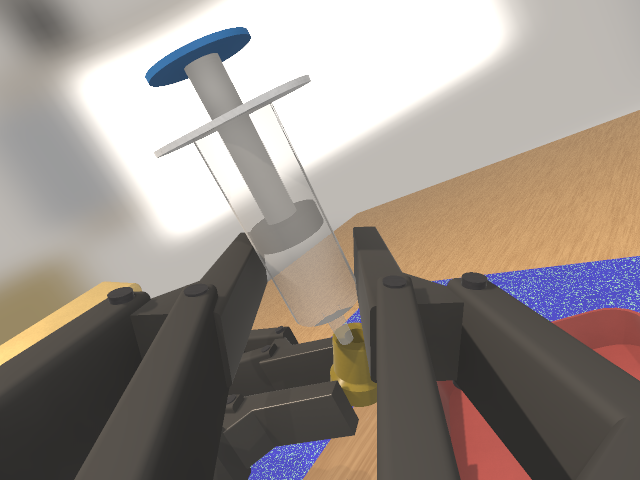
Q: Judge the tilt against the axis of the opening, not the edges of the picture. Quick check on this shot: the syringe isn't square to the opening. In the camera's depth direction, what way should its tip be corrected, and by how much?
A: Toward the camera, 3°
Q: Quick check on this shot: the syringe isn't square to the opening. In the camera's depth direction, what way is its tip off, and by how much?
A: Away from the camera, 3°
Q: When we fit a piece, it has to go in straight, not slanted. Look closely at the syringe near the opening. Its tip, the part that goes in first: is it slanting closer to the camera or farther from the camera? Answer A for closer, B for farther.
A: B
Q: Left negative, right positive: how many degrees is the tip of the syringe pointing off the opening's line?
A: 21°
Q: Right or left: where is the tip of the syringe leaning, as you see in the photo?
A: right
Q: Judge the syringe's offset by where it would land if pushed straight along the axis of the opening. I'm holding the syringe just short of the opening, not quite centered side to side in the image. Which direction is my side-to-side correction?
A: Rightward.
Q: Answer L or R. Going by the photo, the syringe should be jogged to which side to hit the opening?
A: R
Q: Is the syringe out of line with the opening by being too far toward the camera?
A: Yes
